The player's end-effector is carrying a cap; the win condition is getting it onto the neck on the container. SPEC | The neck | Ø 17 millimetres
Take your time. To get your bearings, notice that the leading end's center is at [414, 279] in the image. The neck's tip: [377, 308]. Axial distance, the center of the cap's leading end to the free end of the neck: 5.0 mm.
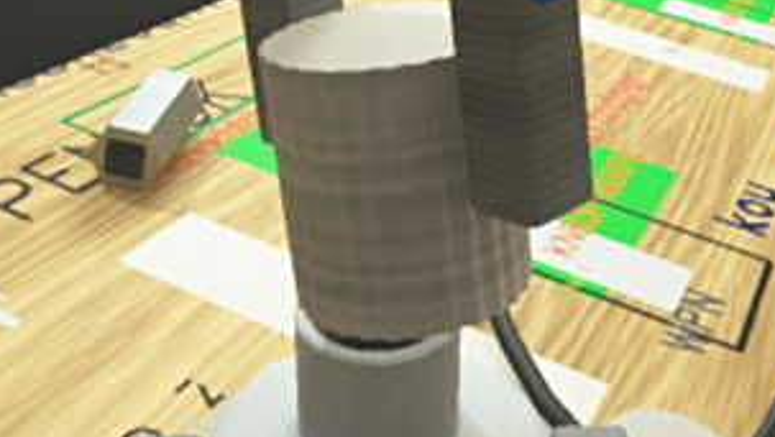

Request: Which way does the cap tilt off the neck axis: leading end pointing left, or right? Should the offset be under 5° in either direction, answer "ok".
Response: right
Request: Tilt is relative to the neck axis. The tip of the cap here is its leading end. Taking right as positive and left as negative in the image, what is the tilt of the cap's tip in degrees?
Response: 7°
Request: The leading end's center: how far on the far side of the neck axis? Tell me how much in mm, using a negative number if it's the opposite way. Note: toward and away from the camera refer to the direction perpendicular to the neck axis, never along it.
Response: -2.2
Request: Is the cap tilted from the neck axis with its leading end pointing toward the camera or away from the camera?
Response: toward
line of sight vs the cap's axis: 63°
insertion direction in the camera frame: [-0.01, 0.92, 0.39]
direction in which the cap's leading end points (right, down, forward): [0.11, 0.96, 0.26]
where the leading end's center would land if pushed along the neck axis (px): [414, 321]
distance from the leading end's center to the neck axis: 4.3 mm
